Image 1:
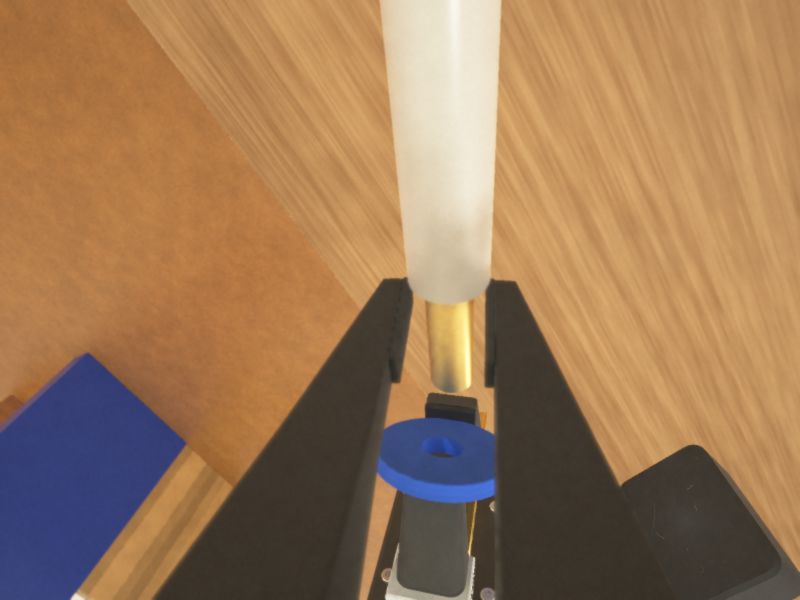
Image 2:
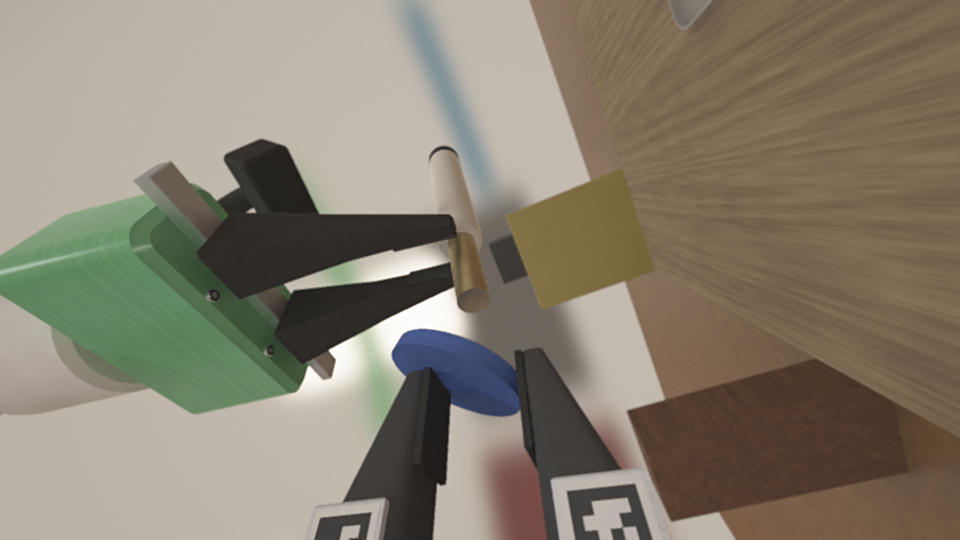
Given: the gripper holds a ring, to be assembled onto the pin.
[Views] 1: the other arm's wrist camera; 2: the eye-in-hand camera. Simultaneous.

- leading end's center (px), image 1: (442, 447)
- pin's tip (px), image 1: (451, 375)
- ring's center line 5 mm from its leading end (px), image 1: (441, 462)
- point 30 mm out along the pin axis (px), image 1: (453, 436)
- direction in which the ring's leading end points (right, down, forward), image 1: [0.06, -0.98, -0.21]
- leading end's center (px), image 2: (460, 367)
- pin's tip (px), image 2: (473, 300)
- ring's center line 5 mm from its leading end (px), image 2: (453, 382)
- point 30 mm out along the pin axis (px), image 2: (489, 374)
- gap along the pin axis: 23 mm
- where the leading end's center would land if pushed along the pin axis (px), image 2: (452, 312)
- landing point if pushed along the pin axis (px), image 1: (439, 399)

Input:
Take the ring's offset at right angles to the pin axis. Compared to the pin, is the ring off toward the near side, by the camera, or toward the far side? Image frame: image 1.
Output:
Toward the near side, 8 mm.

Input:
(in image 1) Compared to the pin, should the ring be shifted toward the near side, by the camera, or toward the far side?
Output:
Toward the far side, 8 mm.

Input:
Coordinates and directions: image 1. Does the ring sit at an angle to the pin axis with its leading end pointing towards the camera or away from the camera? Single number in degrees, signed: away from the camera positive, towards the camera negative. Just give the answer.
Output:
30.9

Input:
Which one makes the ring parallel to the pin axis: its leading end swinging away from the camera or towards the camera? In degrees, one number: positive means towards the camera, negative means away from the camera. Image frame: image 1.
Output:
30.9

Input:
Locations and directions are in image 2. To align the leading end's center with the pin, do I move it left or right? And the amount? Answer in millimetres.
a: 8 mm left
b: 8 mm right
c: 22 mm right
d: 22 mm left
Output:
b

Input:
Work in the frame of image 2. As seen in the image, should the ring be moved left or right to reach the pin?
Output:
Right
